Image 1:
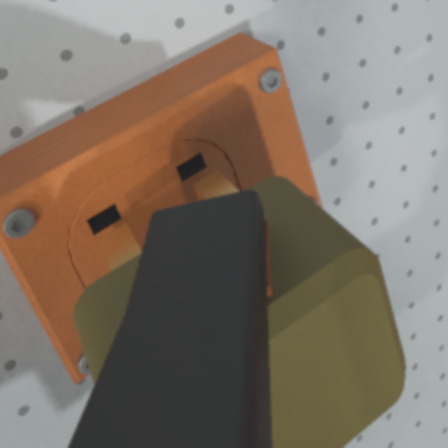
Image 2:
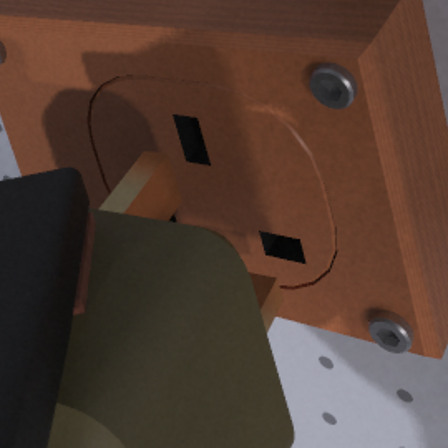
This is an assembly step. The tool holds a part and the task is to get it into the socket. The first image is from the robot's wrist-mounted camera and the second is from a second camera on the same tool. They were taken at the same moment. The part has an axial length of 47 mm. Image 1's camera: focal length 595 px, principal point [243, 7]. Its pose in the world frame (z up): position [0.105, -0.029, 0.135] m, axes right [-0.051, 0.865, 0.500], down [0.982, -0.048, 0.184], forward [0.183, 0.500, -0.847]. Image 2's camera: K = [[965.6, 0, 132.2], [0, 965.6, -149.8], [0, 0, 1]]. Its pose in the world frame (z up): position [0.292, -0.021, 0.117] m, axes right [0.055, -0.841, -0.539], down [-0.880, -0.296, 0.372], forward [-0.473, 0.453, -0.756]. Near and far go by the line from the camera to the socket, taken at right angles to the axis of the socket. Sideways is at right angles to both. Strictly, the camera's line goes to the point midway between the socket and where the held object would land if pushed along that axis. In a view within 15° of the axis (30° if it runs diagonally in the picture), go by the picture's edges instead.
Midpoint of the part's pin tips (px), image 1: [176, 243]
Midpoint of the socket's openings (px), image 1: [163, 224]
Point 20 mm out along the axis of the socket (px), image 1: [201, 273]
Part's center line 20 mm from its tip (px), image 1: [214, 300]
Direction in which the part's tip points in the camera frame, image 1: [-0.46, -0.20, 0.87]
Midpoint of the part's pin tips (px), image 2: [178, 216]
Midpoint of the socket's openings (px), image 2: [203, 181]
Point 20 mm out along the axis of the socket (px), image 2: [132, 275]
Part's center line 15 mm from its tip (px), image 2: [126, 292]
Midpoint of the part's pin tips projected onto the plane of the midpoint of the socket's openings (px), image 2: [204, 182]
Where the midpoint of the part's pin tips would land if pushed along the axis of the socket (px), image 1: [162, 225]
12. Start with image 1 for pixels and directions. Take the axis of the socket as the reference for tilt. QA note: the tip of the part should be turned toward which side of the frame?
Left
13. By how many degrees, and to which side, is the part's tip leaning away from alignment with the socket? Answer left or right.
3 degrees, right
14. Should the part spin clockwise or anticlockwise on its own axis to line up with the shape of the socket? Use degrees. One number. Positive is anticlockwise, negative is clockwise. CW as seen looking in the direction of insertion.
0
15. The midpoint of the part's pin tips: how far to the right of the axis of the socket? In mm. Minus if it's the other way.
0
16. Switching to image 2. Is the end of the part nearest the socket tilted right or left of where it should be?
left
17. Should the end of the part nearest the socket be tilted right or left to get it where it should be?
right
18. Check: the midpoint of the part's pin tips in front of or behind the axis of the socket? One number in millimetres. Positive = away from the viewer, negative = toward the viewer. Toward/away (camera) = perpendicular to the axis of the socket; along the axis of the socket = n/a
0
